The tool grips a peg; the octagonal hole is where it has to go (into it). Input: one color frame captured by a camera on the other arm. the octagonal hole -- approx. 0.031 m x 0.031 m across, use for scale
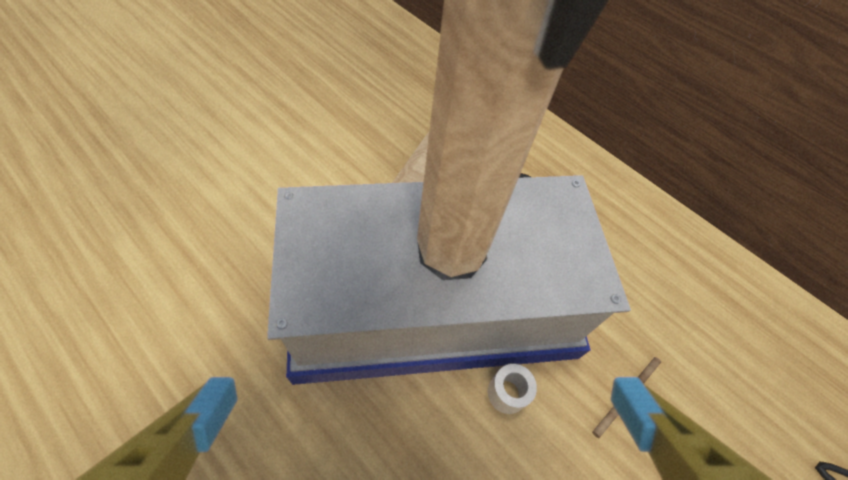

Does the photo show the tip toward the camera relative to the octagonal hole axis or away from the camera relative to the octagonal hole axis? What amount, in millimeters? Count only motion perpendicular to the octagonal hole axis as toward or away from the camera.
Away, 0.1 mm
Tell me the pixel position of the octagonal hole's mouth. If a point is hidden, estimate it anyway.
(452,248)
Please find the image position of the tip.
(453,243)
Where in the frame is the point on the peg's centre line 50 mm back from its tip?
(471,173)
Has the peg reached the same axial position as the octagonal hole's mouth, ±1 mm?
No
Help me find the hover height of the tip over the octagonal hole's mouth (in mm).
4.4 mm
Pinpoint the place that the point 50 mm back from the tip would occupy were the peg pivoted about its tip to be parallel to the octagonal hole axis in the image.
(471,173)
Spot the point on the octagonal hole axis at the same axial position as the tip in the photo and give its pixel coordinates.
(453,243)
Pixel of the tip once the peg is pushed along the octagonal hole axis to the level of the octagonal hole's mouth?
(452,248)
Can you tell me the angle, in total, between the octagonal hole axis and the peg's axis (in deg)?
0 deg
